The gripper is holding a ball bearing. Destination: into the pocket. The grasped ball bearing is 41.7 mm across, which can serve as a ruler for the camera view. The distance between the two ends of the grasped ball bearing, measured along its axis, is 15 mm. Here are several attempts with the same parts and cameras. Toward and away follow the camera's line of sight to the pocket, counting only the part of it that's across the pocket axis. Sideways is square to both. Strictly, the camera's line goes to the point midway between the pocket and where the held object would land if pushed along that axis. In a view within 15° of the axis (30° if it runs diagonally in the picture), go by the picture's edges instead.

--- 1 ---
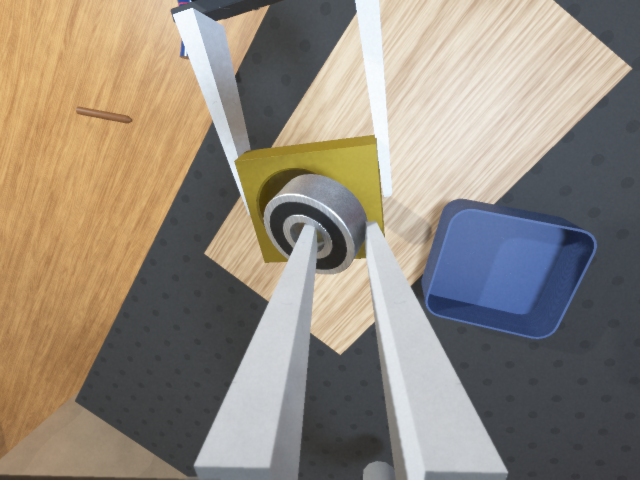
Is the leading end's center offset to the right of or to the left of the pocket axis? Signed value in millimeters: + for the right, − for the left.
12.0

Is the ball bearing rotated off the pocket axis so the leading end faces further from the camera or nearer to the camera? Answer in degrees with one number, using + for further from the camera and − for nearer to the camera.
-17

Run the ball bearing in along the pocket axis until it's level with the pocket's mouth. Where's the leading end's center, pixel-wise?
[329, 197]

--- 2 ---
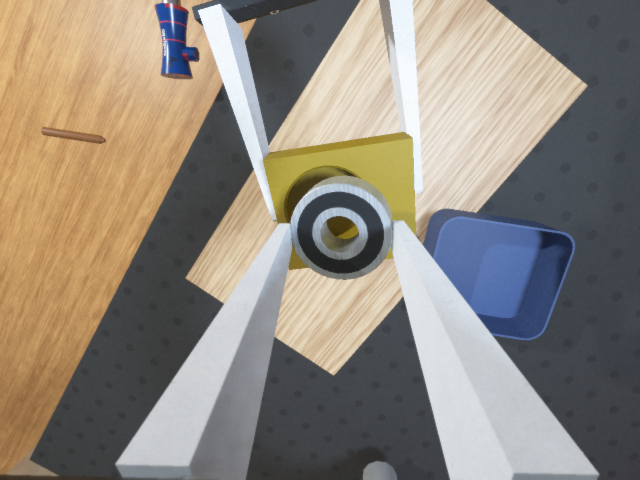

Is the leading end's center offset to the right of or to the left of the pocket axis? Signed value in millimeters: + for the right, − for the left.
7.3

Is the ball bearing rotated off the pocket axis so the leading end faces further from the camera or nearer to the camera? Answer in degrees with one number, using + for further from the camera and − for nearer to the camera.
5

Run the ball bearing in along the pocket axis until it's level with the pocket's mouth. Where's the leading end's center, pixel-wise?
[343, 208]

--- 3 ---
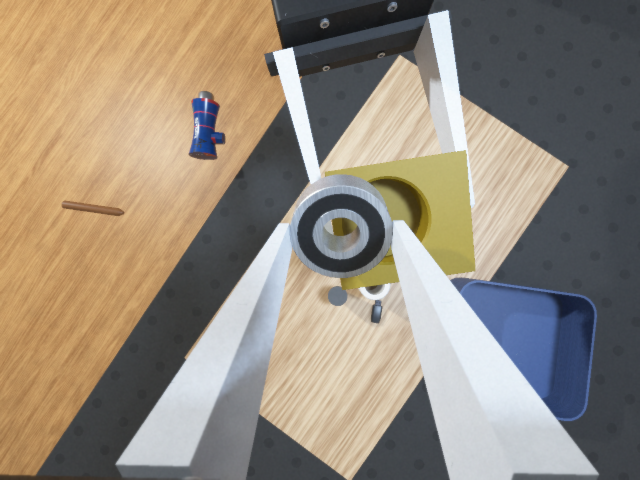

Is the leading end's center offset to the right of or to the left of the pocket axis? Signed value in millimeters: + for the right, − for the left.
-23.7

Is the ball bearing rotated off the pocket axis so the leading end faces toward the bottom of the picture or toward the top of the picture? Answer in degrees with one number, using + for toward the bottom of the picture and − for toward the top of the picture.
-18

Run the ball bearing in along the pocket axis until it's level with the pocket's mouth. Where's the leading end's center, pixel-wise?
[338, 216]

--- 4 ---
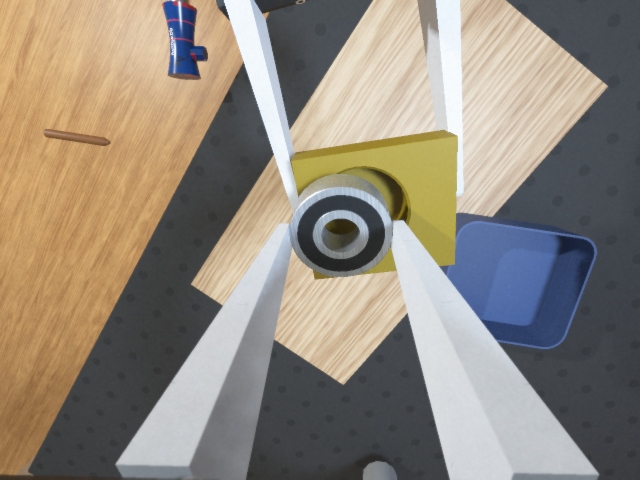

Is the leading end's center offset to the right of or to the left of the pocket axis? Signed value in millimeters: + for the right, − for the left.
-9.3

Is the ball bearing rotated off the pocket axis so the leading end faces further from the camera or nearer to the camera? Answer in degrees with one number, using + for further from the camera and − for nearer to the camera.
-3

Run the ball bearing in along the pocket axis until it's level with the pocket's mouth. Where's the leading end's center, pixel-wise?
[340, 216]
